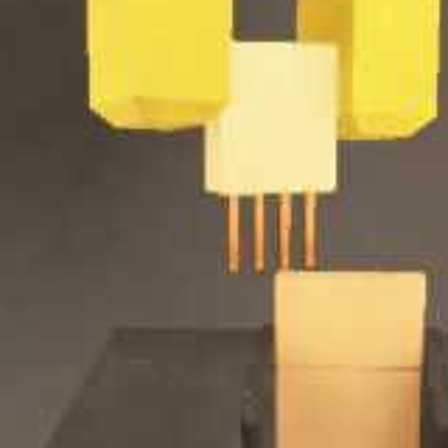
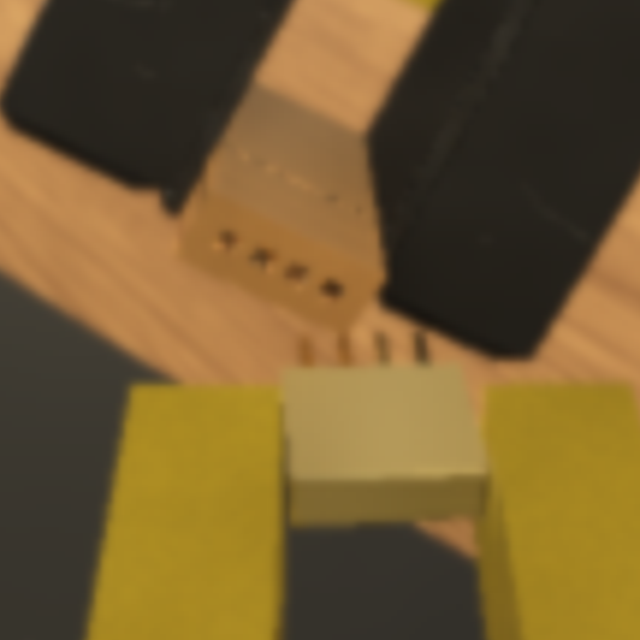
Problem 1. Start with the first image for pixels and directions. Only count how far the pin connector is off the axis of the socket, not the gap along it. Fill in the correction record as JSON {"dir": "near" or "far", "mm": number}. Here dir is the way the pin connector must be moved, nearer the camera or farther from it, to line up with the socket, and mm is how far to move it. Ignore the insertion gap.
{"dir": "near", "mm": 2}
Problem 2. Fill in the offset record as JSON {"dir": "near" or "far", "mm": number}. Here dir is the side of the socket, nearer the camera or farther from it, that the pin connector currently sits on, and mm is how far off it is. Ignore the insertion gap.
{"dir": "far", "mm": 2}
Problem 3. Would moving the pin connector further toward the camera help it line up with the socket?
Yes
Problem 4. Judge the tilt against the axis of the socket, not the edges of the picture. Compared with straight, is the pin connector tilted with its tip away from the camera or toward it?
It's tilted with its tip away from the camera.
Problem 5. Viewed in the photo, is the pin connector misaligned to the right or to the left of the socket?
Left
